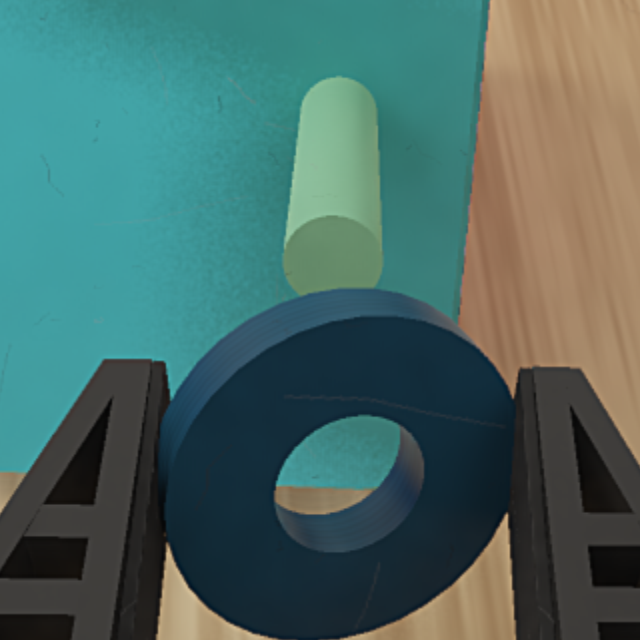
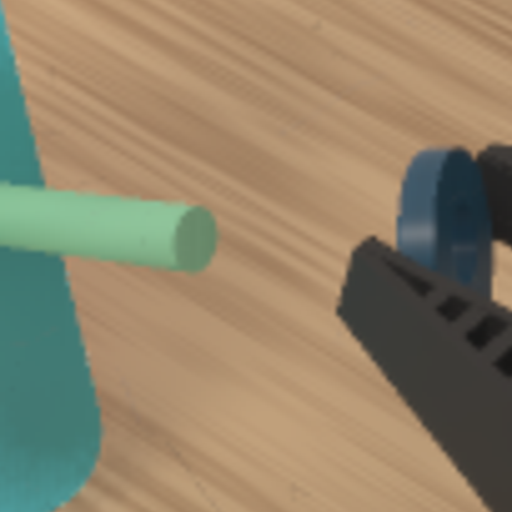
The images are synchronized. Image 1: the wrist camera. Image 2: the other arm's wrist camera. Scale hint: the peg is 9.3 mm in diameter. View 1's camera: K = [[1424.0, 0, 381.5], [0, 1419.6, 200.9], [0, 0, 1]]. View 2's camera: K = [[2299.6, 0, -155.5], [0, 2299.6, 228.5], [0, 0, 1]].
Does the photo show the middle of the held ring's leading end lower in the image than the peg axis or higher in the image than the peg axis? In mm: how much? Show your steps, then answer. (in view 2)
Leading end at [428, 245], peg at [195, 239]
Gap along the axis ≈ 38.7 mm
Pushed straight on, it lands at [191, 216]
Its miss has a component of 22.3 px toward the top of the picture
Scale that way ≈ 7.26 px/mm
Offset = 22.3 / 7.26 = 3.1 mm
=> 3.1 mm higher
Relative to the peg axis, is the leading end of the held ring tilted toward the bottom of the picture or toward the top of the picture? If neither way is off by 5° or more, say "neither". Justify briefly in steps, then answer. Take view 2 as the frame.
Leading end at [428, 245]
10 mm back along its center line: [508, 241]
If it were straight, that would be at [498, 253]
The difference has a component of 13.3 px toward the top of the picture
At about 8.19 px/mm, that's 13.3 / 8.19 = 1.6 mm
Its tail end leans asin(1.6 / 10) = 9° that way, so its leading end points toward the bottom of the picture
=> down
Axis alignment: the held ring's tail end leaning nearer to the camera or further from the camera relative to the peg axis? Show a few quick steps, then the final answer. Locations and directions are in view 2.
If it were straight, the held ring would be seen about 55° from end-on
It's seen about 72° from end-on
Its tail end leans 72 - 55 = 17° further from the camera, so its leading end points nearer to the camera
=> further
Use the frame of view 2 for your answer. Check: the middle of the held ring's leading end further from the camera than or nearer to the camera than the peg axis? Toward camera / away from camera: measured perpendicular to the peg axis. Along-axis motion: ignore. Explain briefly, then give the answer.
View 2: leading end at [428, 245], peg at [195, 239]
View 1: leading end at [329, 449], peg at [332, 261]
Let g be the gap along the axis, d the offset away from view 2's camera, and s the offset downward in view 2
s ≈ -3.1 mm
In view 2 it looks 28.6 mm out along the axis: 0.76 g + 0.65 d = 28.6
In view 1 it looks 0.3 mm across the axis (right is positive): 0.87 d - 0.5 s = 0.3
Solving: g = 38.9 mm, d = -1.4 mm
=> nearer
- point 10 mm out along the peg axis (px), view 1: [330, 308]
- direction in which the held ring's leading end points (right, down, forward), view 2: [-0.84, 0.05, 0.54]
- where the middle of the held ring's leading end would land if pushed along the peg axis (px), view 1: [337, 228]
